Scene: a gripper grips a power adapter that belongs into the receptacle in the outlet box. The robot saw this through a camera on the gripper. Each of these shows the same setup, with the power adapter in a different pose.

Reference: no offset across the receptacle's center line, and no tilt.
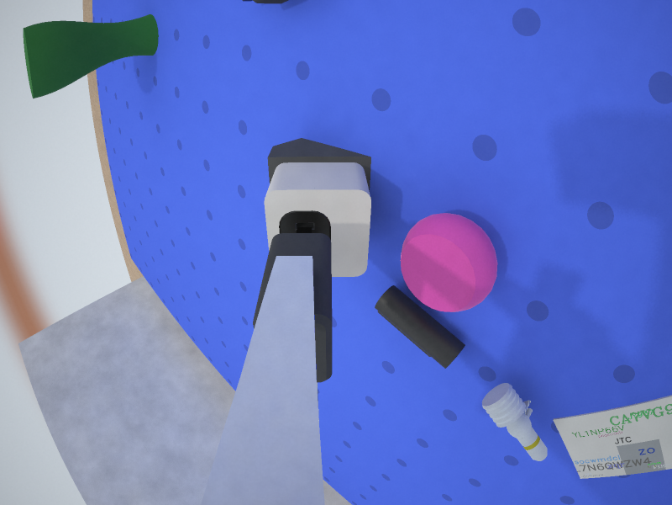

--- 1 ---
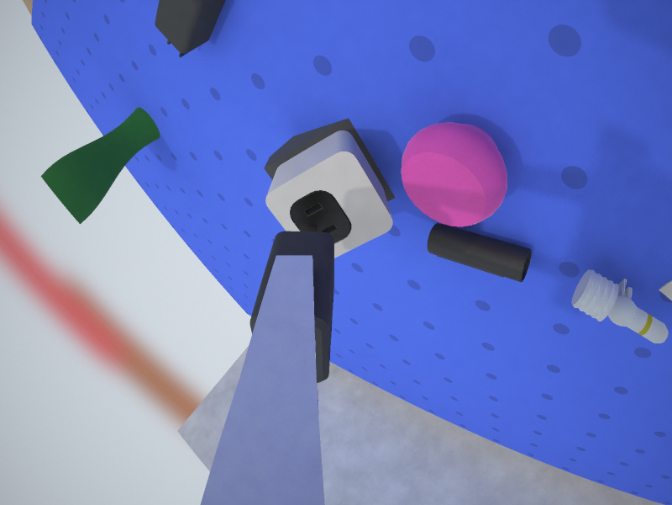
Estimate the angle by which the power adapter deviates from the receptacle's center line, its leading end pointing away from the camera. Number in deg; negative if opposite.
-2

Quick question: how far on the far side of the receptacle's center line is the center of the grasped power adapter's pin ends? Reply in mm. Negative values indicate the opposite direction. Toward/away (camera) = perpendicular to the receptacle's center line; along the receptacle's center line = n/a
3.8

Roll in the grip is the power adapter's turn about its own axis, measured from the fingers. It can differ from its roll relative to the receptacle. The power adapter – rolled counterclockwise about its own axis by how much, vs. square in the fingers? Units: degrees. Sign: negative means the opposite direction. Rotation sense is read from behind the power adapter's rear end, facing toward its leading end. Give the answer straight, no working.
0

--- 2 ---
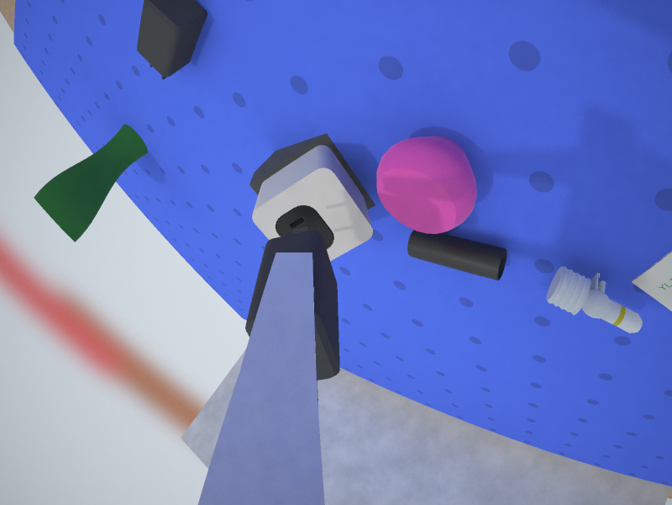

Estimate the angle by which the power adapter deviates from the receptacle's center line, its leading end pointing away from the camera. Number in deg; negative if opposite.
1

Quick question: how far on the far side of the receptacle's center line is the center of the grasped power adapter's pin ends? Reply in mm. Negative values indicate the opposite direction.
-5.2

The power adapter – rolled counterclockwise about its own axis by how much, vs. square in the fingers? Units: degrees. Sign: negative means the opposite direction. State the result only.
14

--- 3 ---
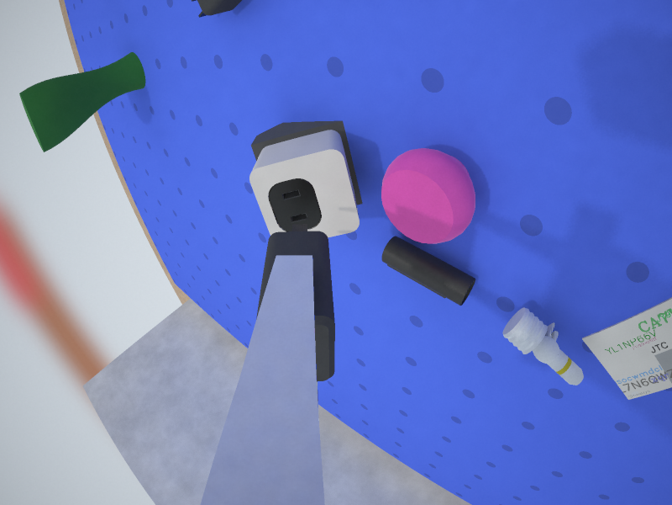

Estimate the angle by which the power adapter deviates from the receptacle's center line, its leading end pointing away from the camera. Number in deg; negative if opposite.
-1

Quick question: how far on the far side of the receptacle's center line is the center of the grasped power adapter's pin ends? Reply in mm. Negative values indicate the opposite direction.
3.8

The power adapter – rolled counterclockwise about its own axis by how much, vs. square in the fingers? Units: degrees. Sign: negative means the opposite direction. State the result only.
0

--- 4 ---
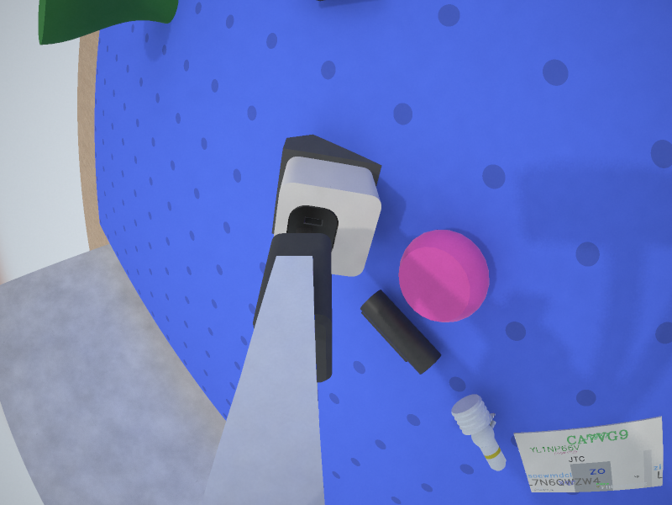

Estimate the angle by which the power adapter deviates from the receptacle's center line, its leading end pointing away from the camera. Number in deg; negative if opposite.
0

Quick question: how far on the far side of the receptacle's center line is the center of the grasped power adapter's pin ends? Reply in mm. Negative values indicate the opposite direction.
-0.3

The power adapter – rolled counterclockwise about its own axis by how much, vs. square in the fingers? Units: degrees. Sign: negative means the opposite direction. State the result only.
0

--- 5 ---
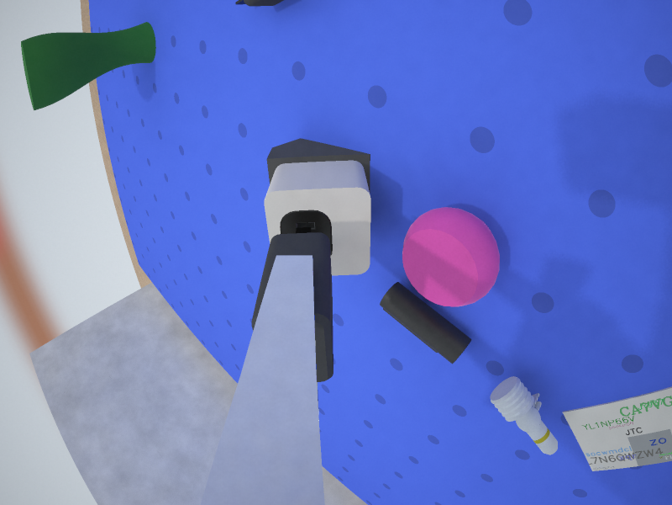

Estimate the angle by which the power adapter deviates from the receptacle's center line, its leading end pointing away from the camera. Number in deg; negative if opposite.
0

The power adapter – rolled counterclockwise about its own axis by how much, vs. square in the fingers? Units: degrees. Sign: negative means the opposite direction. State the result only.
2

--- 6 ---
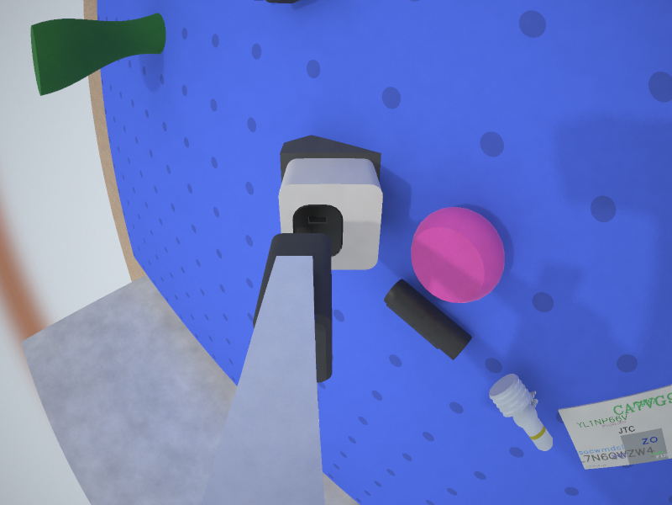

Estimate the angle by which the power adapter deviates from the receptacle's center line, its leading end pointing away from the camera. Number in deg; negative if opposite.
0

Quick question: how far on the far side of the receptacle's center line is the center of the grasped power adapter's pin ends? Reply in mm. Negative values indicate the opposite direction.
0.8

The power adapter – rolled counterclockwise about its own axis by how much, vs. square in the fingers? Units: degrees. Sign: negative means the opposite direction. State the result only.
0

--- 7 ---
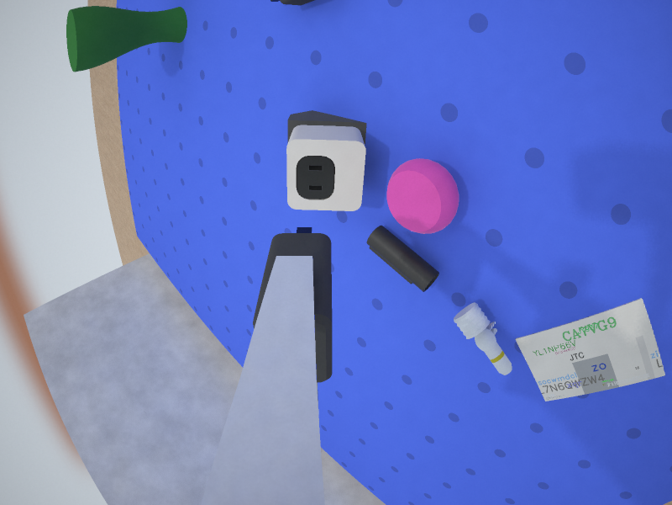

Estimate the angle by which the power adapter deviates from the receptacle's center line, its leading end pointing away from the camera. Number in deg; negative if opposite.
0

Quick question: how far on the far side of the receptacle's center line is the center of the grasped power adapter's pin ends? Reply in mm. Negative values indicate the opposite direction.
3.7

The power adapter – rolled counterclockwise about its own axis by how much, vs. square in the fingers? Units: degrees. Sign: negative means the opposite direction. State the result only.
0
